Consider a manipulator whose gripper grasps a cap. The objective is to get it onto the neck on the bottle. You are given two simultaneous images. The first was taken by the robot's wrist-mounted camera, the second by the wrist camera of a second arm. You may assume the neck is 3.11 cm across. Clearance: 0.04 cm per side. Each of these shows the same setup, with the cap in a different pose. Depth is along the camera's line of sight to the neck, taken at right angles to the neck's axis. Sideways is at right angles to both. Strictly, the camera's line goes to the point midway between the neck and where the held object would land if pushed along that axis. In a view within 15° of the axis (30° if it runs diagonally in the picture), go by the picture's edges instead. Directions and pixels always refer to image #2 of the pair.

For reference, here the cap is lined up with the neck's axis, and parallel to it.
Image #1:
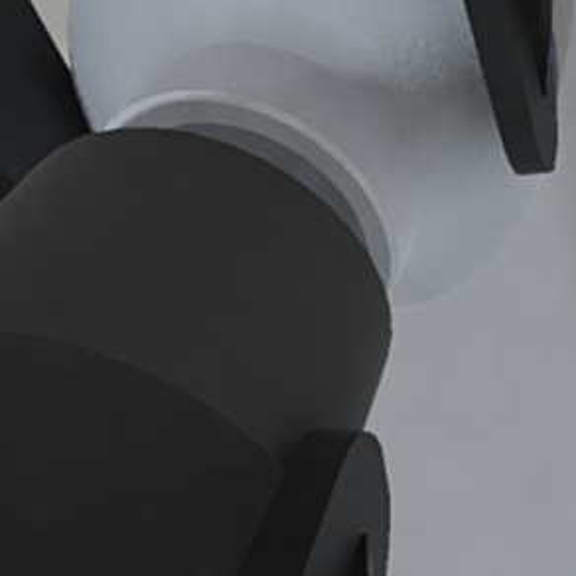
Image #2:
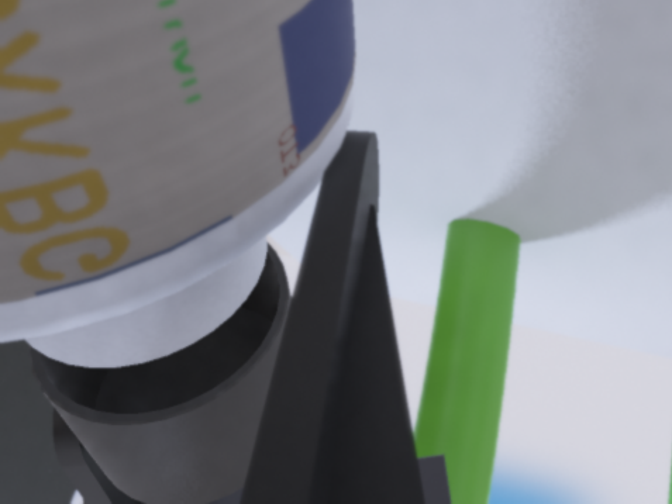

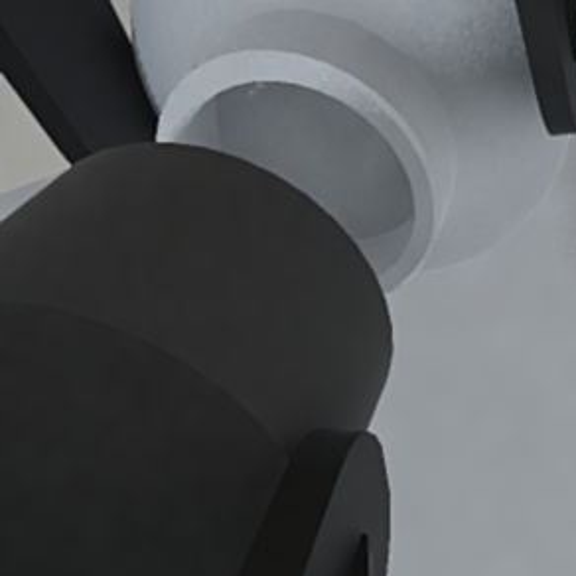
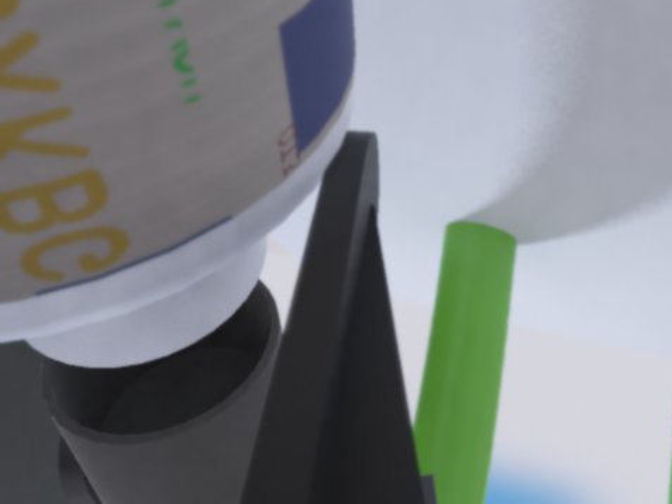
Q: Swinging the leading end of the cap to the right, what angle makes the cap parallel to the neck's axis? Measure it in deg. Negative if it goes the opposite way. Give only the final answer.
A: -3
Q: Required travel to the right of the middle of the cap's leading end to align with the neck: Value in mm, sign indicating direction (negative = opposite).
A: 1.7

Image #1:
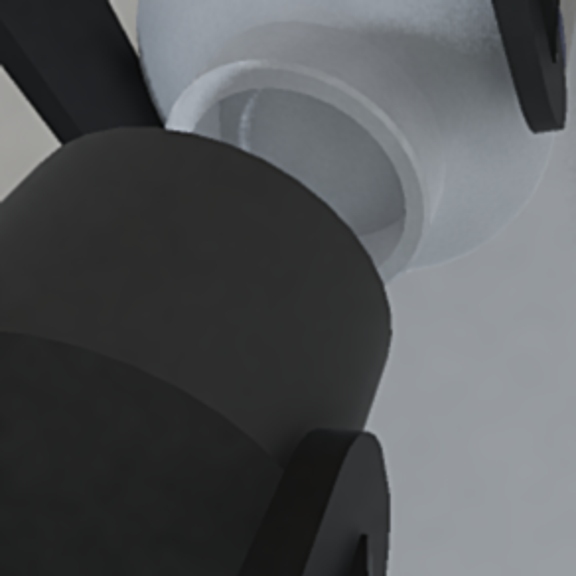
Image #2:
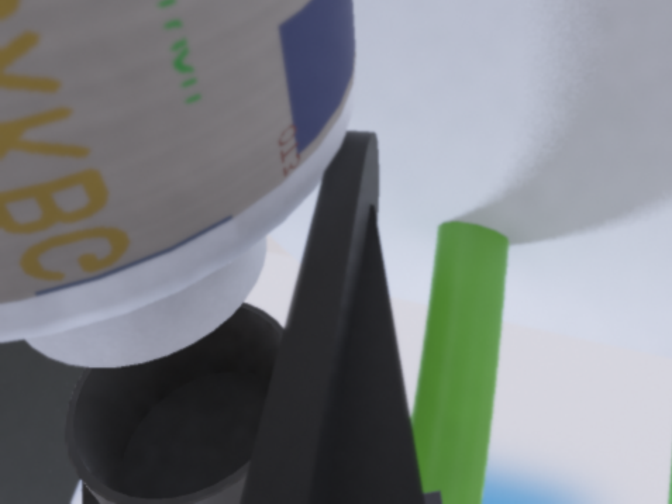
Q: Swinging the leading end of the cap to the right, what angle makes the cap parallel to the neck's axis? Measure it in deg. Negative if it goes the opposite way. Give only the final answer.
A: 0
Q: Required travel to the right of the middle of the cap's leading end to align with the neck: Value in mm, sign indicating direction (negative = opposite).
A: 1.7

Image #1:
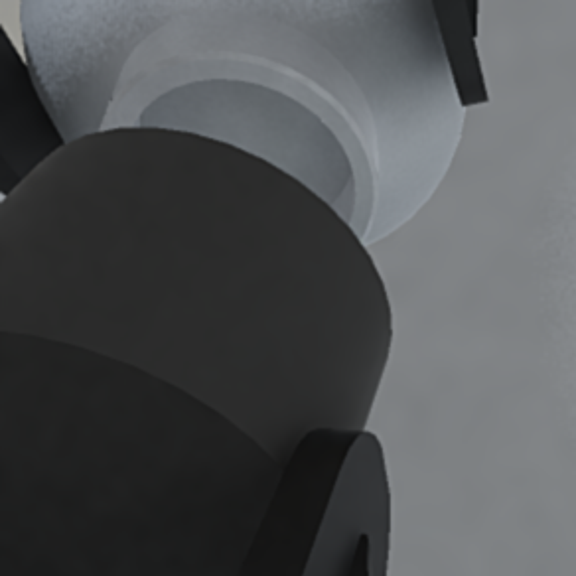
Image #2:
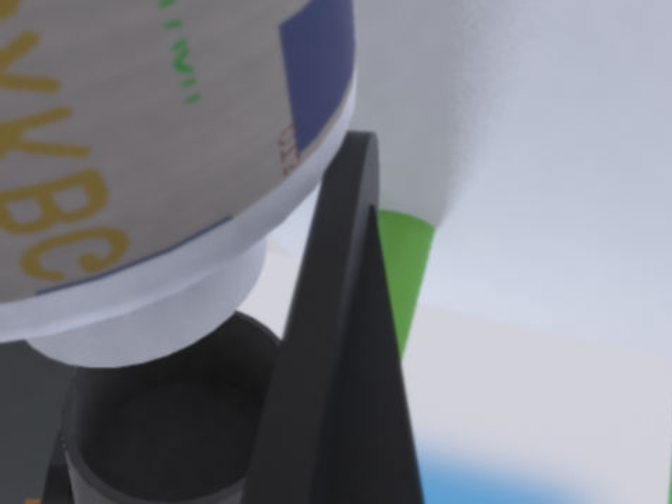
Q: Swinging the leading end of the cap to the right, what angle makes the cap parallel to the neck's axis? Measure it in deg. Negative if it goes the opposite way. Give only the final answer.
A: -12
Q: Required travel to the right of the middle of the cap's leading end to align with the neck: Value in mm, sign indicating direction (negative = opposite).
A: 1.8

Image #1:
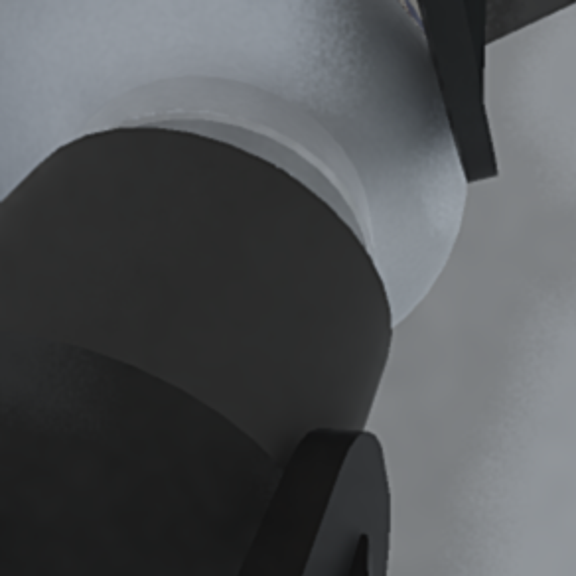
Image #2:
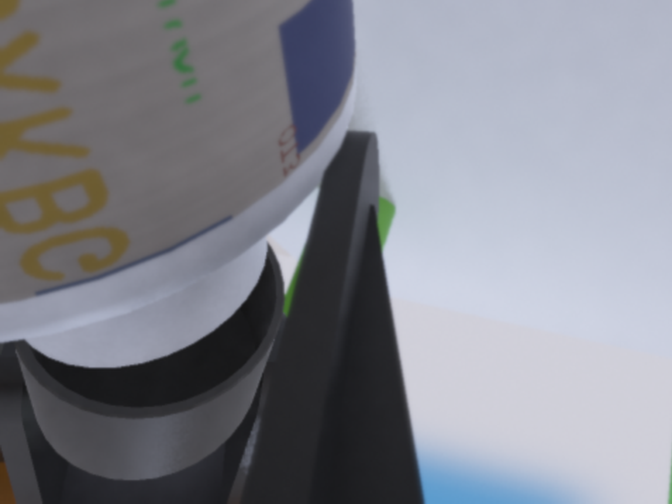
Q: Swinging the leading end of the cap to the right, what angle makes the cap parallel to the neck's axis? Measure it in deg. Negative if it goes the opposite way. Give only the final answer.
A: -11
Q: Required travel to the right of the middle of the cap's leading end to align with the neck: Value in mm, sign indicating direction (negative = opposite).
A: 0.0
